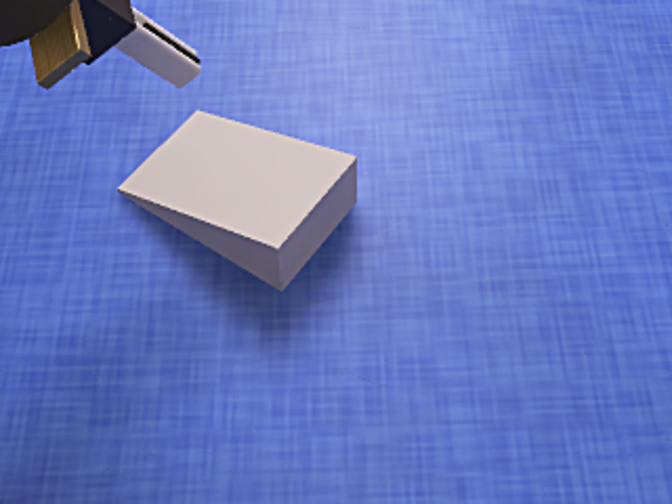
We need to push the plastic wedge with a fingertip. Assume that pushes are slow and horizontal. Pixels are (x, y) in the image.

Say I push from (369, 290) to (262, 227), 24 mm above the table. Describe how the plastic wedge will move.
It slides, and turns clockwise by about 25° (seen from above).
